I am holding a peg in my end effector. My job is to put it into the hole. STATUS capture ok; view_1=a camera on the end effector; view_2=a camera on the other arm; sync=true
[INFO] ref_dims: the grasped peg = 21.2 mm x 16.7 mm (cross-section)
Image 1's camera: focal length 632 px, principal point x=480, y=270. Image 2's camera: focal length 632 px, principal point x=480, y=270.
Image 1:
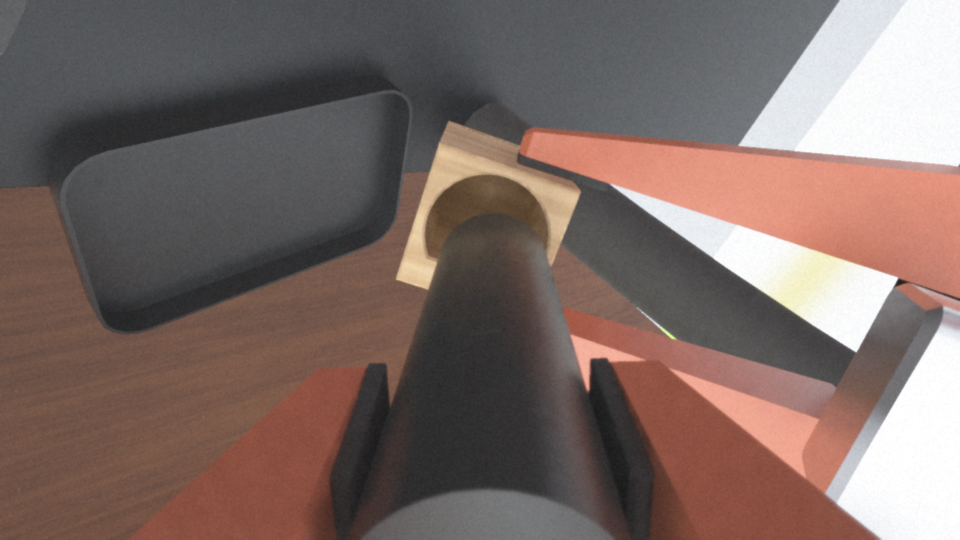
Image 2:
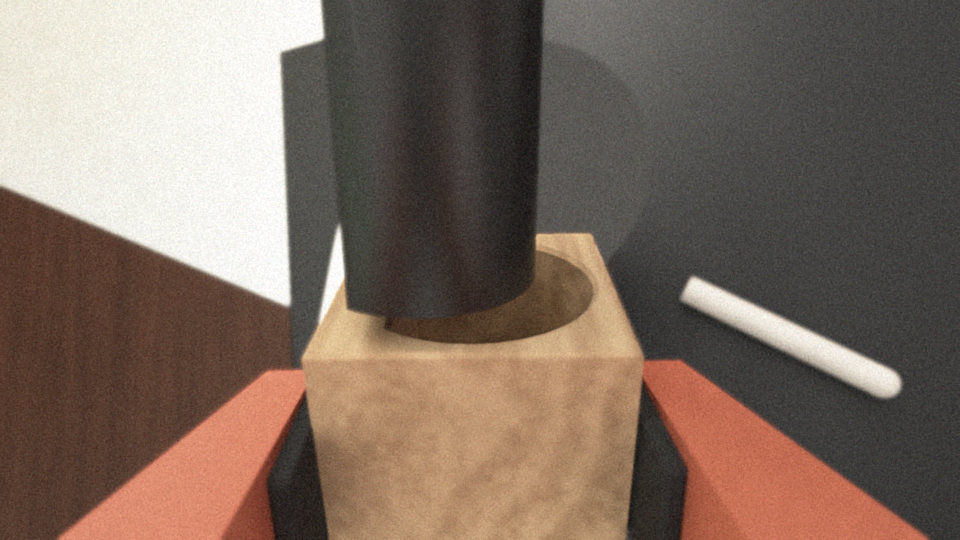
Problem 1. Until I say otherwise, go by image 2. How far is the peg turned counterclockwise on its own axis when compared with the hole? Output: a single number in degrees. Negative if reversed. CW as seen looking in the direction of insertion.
1
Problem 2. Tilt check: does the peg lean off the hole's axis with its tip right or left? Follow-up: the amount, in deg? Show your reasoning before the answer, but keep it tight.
Tip at x=425, y=271
20 mm back along its center line: x=418, y=54
If it were straight, that would be at x=413, y=55
The difference has a component of 4.5 px right
At about 11.78 px/mm, that's 4.5 / 11.78 = 0.4 mm
Its tail end leans asin(0.4 / 20) = 1° that way, so its tip points left
Answer: Left, 1°
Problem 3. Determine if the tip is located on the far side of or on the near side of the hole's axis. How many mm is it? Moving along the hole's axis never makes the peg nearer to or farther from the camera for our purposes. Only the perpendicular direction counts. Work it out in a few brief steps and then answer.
Image 2: tip at x=425, y=271, hole at x=474, y=281
Image 1: tip at x=493, y=267, hole at x=486, y=236
Let g be the gap along the axis, d the offset away from image 2's camera, and s the offset to the right in image 2
s ≈ -4.9 mm
In image 2 it looks 1.2 mm out along the axis: 0.91 g + 0.42 d + 0.02 s = 1.2
In image 1 it looks 0.9 mm across the axis (right is positive): -0.95 d + 0.33 s = 0.9
Solving: g = 2.6 mm, d = -2.6 mm
Answer: Near side, 2.6 mm
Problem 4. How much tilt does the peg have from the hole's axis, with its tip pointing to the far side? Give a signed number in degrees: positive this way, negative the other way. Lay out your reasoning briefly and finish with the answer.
Tip at x=425, y=271
20 mm back along its center line: x=418, y=54
If it were straight, that would be at x=413, y=55
The difference has a component of 0.9 px to the far side
At about 1.14 px/mm, that's 0.9 / 1.14 = 0.8 mm
Its tail end leans asin(0.8 / 20) = 2° that way, so its tip points to the near side
Answer: -2
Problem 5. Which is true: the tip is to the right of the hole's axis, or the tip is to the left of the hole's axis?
Left
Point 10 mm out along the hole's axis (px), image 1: x=487, y=251
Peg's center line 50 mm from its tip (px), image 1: x=491, y=387
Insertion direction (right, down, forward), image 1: [-0.01, -0.31, 0.95]
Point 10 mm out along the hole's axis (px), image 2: x=472, y=188
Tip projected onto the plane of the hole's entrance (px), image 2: x=427, y=295
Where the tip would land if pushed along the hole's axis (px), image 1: x=492, y=263
